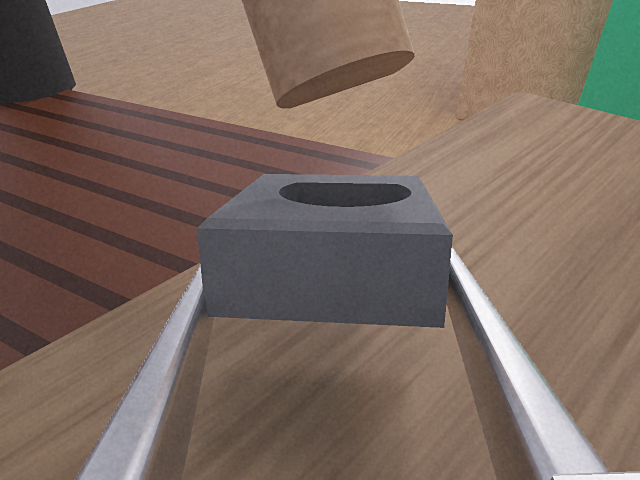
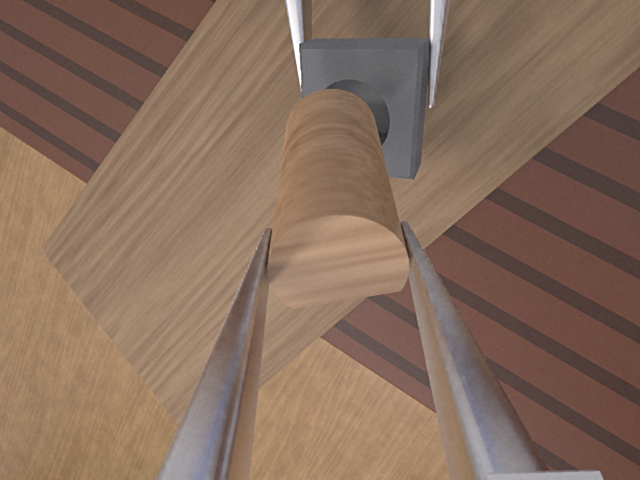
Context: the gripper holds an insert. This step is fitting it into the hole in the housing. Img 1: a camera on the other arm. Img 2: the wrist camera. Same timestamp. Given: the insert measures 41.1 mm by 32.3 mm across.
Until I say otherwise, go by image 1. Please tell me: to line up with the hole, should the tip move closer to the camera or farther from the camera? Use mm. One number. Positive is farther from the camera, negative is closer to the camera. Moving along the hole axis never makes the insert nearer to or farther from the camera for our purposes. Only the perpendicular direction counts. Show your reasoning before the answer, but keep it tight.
Image 1: tip at [344, 82], hole at [344, 190]
Image 2: tip at [331, 133], hole at [350, 121]
Let g be the gap along the axis, d the offset away from image 1's camera, and s the offset to the right in image 1
s ≈ -0.4 mm
In image 1 it looks 30.8 mm out along the axis: 0.98 g + 0.21 d = 30.8
In image 2 it looks -1.8 mm across the axis (down is positive): 0.76 d - 0.65 s = -1.8
Solving: g = 32.0 mm, d = -2.7 mm
Final answer: 2.7

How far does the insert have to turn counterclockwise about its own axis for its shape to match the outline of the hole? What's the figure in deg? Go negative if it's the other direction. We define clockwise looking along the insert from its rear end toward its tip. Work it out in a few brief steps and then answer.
Across its tip, its midline runs from [276, 105] to [412, 59]
Matched to the hole, that would run from [278, 106] to [414, 56]
So it's rolled about 10° counterclockwise
Final answer: -10

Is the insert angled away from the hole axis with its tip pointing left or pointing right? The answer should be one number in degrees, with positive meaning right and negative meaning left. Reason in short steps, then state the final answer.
Tip at [344, 82]
20 mm back along its center line: [322, 12]
If it were straight, that would be at [345, 4]
The difference has a component of 22.9 px left
At about 3.61 px/mm, that's 22.9 / 3.61 = 6.3 mm
Its rear end leans asin(6.3 / 20) = 18° that way, so its tip points right
Final answer: 18

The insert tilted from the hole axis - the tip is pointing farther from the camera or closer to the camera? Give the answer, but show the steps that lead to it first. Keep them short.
If it were straight, the insert would be seen about 91° from end-on
It's seen about 101° from end-on
Its rear end leans 101 - 91 = 10° farther from the camera, so its tip points closer to the camera
Final answer: closer
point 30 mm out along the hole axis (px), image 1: [345, 90]
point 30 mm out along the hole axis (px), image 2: [332, 138]
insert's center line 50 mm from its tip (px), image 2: [334, 193]
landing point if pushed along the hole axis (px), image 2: [350, 116]
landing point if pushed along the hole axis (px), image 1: [343, 192]
